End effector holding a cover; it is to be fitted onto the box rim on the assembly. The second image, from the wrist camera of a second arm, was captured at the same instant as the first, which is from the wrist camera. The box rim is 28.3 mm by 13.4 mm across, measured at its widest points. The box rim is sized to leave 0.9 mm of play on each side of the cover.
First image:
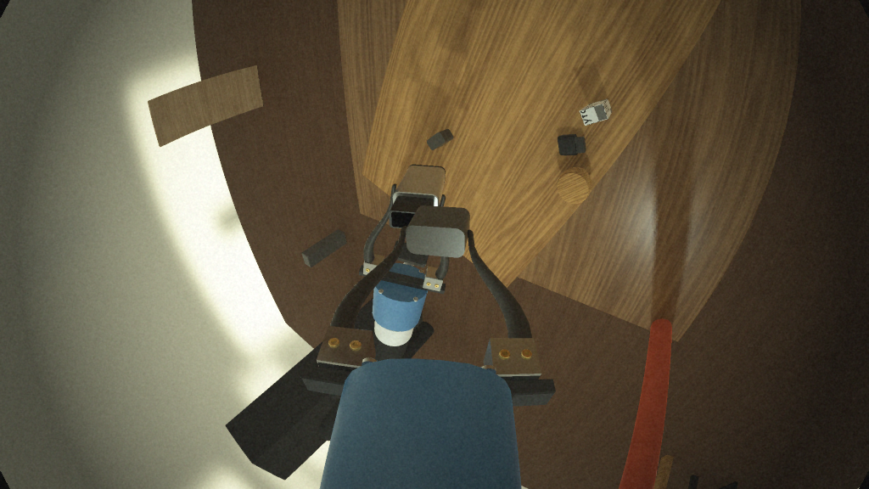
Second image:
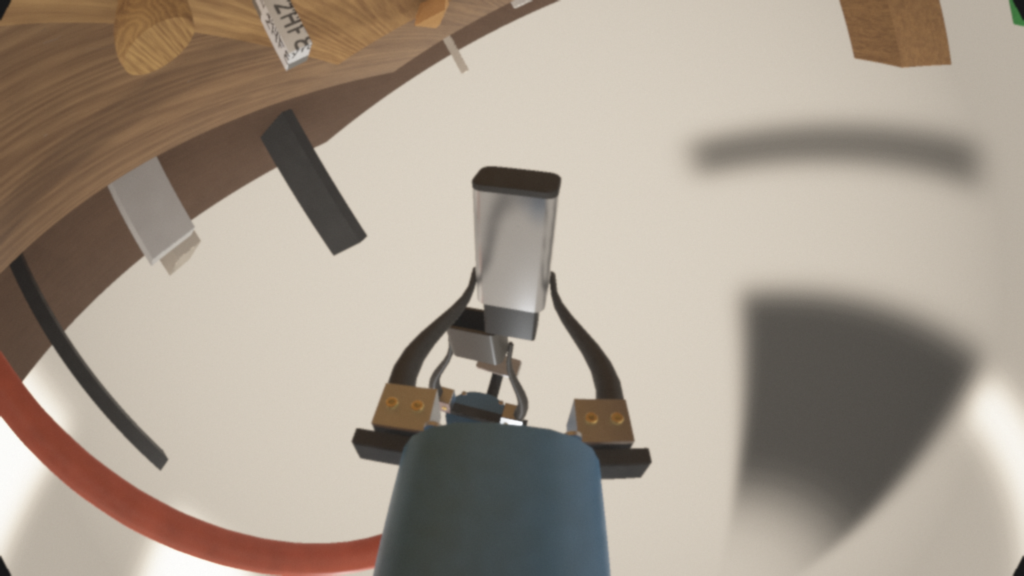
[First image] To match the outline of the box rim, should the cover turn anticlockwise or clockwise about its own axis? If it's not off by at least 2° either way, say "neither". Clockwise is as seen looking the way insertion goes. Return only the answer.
Clockwise

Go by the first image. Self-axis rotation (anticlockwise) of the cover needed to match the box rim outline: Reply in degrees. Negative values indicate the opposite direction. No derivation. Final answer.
-5.2

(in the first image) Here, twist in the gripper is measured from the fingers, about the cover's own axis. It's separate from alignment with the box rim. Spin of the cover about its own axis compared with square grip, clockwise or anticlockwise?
Anticlockwise

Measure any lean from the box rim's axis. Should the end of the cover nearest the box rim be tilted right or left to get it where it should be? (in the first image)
left

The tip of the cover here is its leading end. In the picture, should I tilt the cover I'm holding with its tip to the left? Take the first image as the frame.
Yes

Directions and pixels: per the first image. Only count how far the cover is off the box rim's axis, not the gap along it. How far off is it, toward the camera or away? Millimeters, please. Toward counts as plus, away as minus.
+10.5 mm

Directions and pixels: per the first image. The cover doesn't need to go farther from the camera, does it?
Yes, it does.

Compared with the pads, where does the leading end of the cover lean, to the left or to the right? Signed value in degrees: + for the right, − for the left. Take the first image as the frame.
10.0

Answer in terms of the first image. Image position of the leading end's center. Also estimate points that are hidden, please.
(443, 220)

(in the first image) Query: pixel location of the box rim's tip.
(409, 220)

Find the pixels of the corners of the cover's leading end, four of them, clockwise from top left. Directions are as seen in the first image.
(416, 204), (470, 208), (469, 235), (418, 231)

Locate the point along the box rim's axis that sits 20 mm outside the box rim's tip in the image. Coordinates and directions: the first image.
(403, 236)

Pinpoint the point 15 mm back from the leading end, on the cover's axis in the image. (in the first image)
(438, 231)

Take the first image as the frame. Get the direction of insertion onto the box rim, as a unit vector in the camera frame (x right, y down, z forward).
[0.11, -0.55, 0.83]

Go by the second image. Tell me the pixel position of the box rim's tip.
(511, 328)

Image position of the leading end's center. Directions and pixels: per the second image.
(474, 319)

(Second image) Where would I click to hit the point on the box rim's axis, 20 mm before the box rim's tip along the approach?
(510, 350)

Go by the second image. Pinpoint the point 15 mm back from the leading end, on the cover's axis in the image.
(478, 336)

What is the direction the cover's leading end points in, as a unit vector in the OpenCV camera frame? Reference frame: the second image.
[-0.07, -0.76, -0.64]

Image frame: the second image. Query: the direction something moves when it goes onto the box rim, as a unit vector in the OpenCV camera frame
[0.03, -0.75, -0.66]

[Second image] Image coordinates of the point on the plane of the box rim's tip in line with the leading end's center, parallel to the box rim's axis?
(474, 313)

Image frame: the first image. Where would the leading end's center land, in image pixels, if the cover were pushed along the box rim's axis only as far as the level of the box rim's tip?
(444, 216)

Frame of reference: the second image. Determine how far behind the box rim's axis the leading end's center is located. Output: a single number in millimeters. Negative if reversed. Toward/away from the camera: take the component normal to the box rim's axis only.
11.7
